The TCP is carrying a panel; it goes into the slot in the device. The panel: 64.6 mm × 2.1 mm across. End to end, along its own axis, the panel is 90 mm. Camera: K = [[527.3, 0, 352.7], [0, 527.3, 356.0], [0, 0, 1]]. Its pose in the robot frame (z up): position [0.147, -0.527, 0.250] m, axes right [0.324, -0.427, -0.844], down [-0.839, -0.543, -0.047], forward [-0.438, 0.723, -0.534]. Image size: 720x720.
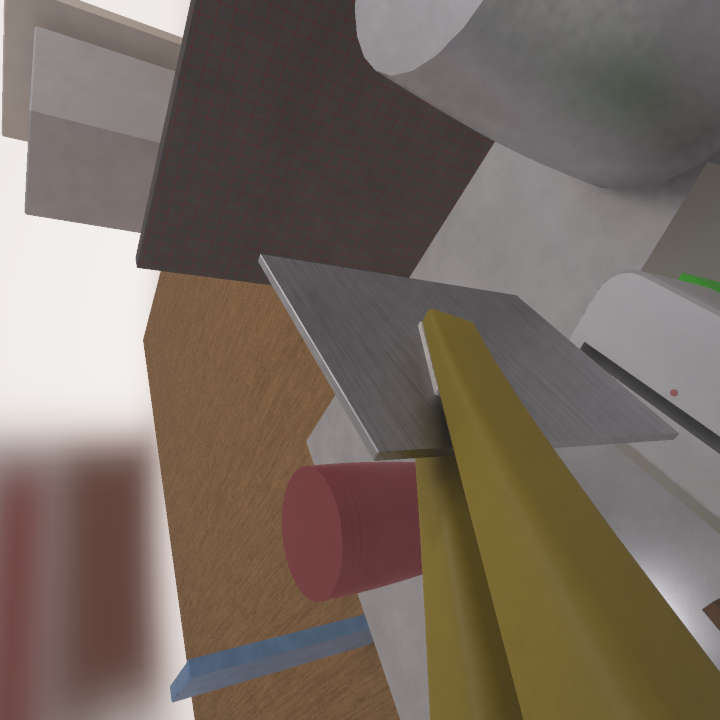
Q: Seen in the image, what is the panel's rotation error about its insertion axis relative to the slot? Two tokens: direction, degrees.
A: clockwise 4
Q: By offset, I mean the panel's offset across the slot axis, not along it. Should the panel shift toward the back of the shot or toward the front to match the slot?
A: Toward the front
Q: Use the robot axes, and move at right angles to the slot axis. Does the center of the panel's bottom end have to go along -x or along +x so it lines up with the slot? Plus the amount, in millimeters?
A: 5.8 mm -x
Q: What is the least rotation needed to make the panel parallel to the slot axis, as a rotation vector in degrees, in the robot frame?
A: [0, 0, 0]
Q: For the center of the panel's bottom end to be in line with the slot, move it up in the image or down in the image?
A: Down
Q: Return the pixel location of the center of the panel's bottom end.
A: (584, 357)
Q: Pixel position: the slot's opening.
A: (664, 405)
